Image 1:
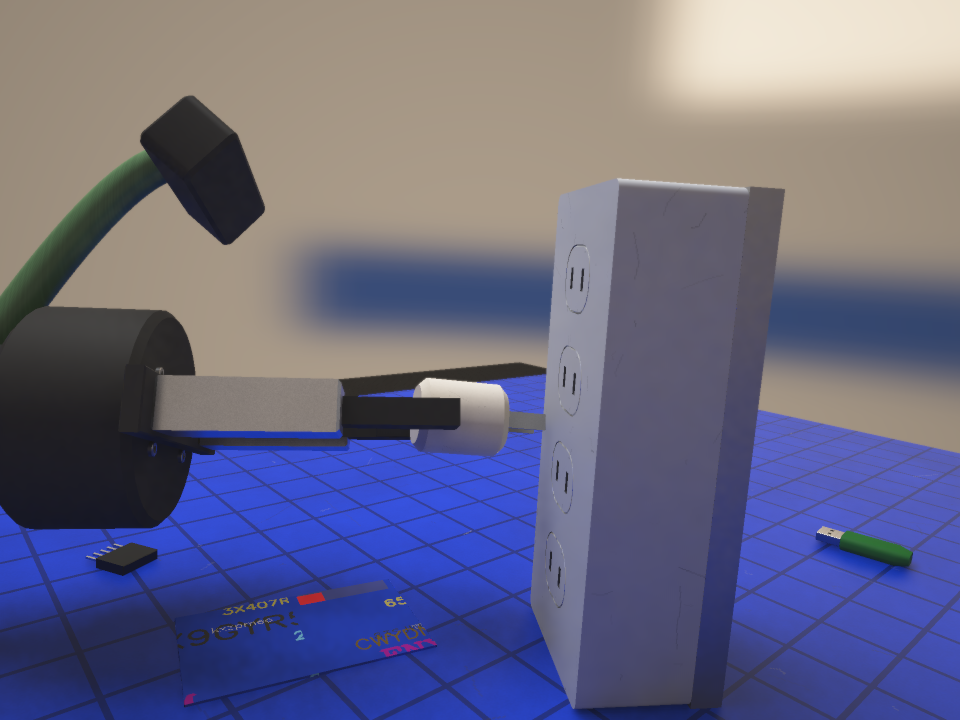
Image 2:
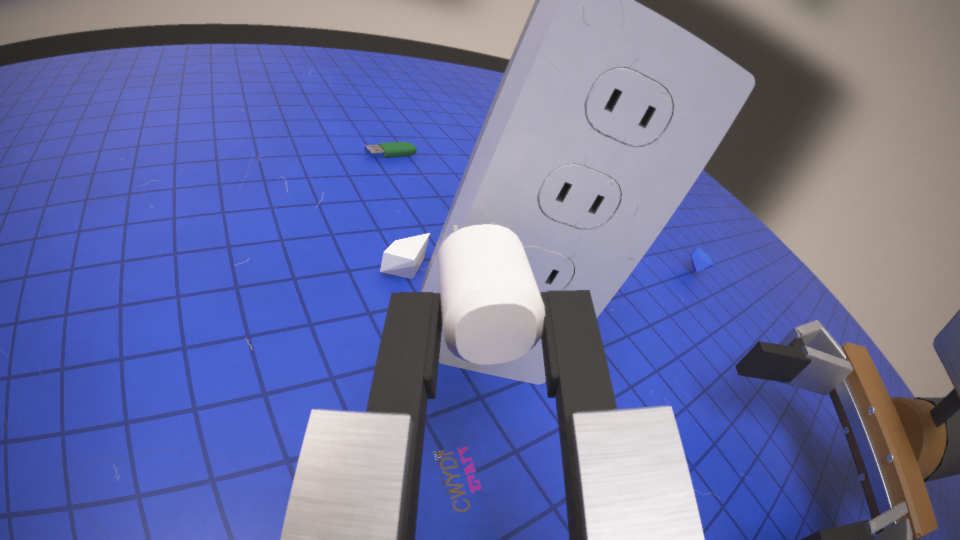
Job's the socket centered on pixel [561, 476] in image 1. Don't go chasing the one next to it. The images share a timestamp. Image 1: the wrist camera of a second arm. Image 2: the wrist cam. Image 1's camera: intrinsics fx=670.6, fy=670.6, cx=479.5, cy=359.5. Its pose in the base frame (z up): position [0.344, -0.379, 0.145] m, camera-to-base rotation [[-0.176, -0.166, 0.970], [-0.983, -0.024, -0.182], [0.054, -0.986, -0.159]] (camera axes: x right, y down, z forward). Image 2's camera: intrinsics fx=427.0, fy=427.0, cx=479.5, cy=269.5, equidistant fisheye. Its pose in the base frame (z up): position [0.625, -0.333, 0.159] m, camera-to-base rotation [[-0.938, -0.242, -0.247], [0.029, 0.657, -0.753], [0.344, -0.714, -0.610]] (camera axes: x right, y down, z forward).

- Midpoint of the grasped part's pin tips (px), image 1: [539, 424]
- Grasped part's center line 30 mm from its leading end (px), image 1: [466, 418]
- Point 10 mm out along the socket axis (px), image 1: [534, 476]
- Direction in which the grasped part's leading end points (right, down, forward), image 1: [0.96, 0.10, 0.26]
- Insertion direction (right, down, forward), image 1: [0.99, 0.03, 0.14]
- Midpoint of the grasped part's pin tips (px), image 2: [474, 230]
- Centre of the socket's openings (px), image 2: [537, 272]
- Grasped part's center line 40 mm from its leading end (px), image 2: [490, 309]
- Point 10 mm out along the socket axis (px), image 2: [539, 290]
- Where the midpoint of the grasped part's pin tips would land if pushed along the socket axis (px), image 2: [474, 226]
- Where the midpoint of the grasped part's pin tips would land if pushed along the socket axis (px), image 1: [544, 424]

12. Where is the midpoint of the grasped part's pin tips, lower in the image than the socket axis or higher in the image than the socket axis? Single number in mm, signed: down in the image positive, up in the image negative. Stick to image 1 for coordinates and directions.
-19

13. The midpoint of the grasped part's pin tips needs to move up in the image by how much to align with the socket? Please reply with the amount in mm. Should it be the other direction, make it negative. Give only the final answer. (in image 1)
-19

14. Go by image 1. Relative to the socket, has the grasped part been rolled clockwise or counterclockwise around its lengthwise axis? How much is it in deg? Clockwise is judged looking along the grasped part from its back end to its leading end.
Counterclockwise, 22 deg

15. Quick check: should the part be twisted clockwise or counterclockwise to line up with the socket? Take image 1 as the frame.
clockwise

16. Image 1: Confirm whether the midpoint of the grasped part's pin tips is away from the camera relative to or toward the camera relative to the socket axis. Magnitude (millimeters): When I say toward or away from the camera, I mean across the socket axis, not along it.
Away, 25 mm

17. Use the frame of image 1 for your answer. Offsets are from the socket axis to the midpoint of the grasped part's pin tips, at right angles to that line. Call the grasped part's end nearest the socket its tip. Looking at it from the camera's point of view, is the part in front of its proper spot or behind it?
behind

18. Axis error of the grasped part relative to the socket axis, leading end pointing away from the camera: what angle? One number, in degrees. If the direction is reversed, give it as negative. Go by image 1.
7

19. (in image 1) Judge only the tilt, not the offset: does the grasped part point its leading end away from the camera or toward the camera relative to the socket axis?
Away

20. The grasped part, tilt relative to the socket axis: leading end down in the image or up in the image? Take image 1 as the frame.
Down
